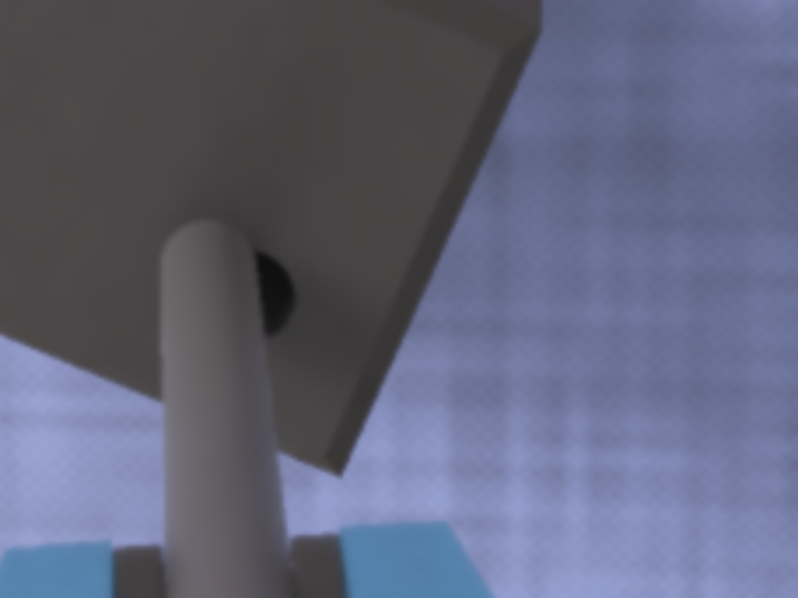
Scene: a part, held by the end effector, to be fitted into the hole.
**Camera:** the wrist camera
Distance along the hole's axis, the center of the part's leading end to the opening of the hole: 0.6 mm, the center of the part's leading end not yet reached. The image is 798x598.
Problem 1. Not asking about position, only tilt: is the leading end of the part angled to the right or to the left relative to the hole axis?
Left
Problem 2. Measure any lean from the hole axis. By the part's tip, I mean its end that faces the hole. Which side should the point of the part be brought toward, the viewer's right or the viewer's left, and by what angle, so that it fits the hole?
The viewer's right, 7°
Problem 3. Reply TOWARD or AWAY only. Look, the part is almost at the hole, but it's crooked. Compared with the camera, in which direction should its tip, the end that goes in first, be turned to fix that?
TOWARD
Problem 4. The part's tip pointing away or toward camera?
away
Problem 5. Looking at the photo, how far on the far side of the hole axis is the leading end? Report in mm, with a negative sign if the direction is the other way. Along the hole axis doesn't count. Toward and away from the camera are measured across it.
-1.4
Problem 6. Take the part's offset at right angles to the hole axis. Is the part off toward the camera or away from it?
toward
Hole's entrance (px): (245, 295)
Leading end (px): (207, 265)
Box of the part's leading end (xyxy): [160, 220, 255, 310]
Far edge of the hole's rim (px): (233, 339)
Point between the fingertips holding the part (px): (228, 581)
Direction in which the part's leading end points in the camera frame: [0.03, -0.18, 0.98]
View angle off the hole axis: 23 degrees
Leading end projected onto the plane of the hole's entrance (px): (208, 262)
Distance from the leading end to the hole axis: 3.0 mm
